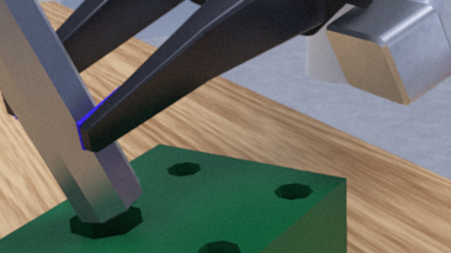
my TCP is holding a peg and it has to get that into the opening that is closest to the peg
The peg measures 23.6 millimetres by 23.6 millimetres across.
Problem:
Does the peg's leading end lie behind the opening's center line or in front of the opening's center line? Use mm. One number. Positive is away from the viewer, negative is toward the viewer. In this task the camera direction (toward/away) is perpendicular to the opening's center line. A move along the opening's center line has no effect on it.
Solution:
-0.7
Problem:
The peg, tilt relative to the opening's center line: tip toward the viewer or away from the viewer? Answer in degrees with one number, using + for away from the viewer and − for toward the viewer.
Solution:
+2
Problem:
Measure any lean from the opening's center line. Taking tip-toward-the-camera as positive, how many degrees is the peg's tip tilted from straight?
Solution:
-2 degrees
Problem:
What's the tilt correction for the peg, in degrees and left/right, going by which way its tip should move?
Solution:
20° left
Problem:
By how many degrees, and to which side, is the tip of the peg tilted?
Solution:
20° to the right
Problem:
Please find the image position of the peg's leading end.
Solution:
(112, 203)
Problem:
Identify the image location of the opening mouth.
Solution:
(105, 220)
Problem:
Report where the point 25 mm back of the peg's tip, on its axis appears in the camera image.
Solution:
(78, 145)
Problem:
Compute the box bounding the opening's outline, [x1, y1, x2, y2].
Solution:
[69, 203, 143, 238]
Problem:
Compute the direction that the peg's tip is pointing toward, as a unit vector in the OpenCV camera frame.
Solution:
[0.46, 0.78, 0.43]
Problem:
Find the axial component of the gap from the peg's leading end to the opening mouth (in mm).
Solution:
6.6 mm
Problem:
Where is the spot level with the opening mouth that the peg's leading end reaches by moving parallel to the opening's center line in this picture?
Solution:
(114, 219)
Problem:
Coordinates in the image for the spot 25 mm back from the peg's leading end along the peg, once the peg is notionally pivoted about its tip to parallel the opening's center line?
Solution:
(102, 136)
